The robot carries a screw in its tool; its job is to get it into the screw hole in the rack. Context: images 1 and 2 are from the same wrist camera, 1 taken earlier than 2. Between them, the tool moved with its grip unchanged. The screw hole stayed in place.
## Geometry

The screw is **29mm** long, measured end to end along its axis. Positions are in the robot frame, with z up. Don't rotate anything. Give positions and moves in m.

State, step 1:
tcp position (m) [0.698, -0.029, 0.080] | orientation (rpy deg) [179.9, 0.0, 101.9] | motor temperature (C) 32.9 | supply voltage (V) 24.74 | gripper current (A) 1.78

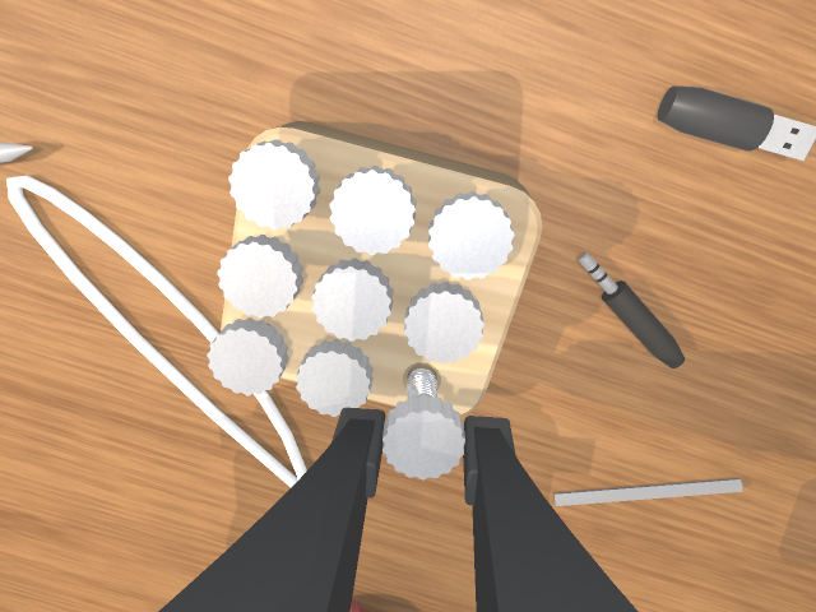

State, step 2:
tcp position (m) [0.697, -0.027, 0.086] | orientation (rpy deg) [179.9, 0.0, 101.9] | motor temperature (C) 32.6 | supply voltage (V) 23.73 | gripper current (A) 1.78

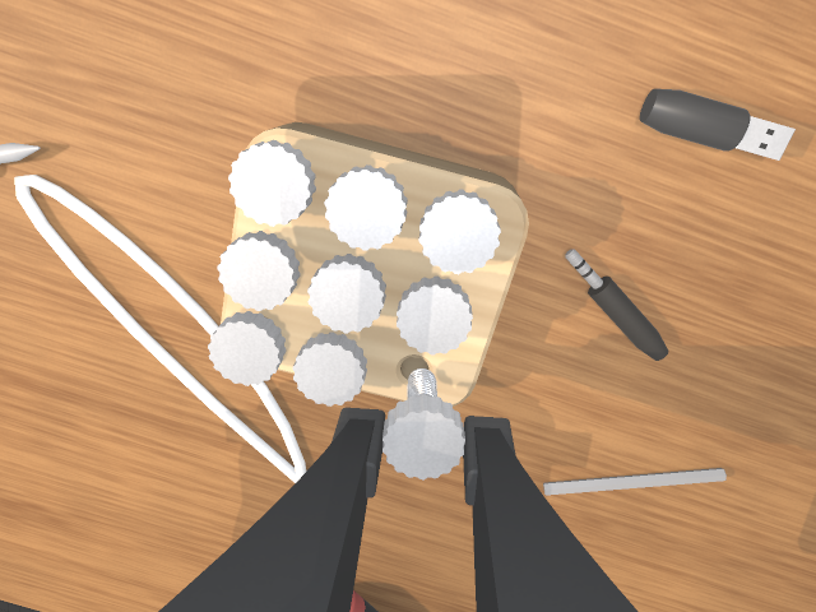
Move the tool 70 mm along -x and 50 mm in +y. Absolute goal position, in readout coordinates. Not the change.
[0.627, 0.023, 0.086]

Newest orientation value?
[179.9, 0.0, 101.9]
